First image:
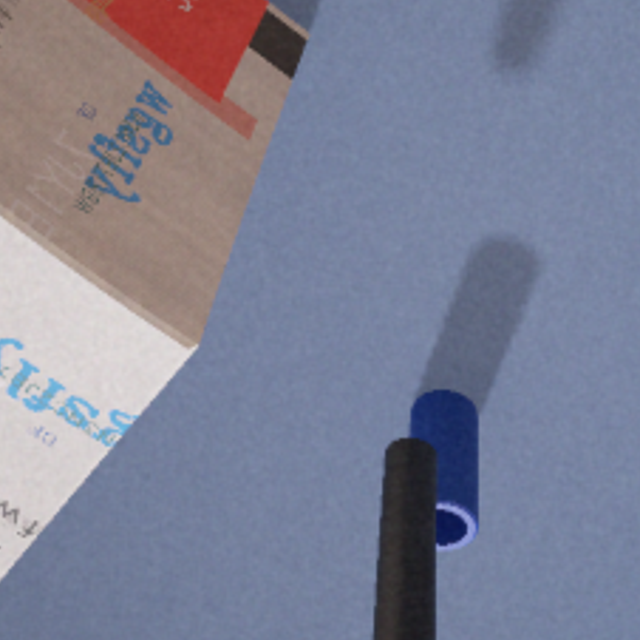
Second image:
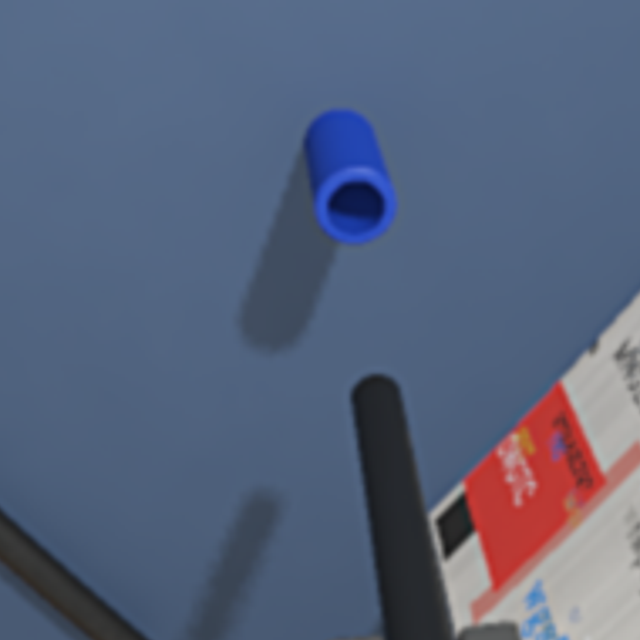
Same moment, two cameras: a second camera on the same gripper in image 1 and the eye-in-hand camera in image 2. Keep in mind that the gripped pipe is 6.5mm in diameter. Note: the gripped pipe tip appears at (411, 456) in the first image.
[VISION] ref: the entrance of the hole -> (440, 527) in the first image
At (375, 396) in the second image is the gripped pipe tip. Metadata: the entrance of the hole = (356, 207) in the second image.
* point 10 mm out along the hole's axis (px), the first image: (439, 580)
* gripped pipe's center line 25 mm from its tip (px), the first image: (405, 610)
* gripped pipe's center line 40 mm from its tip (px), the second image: (410, 589)
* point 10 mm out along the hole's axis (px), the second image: (364, 238)
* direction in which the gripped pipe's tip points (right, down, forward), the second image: [0.06, -0.25, 0.97]
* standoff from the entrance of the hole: 9 mm
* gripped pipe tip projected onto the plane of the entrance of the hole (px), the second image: (368, 362)
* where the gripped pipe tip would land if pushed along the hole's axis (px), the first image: (414, 409)
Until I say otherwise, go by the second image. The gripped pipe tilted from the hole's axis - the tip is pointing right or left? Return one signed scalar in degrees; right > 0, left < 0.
1
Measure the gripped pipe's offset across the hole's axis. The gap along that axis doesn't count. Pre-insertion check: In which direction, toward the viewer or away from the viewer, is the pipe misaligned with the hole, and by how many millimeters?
Away from the viewer, 22 mm
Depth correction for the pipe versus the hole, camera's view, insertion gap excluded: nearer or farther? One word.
nearer
